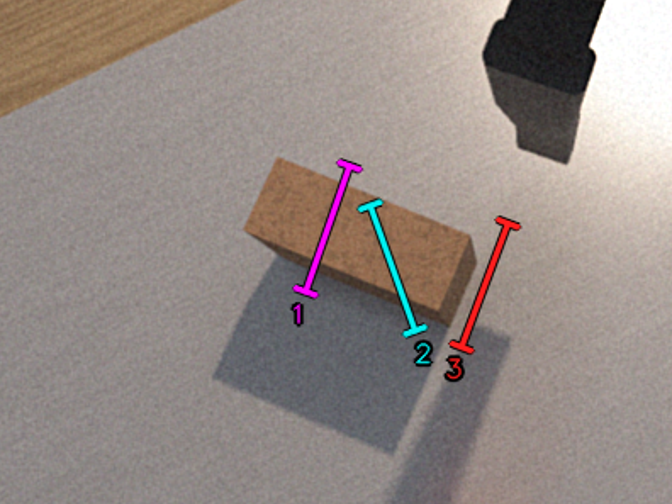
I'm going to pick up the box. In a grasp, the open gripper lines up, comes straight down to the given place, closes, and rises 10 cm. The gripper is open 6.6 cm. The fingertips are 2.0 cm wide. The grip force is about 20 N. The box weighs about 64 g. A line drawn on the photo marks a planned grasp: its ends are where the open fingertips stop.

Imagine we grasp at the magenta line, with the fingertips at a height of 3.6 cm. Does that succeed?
Yes
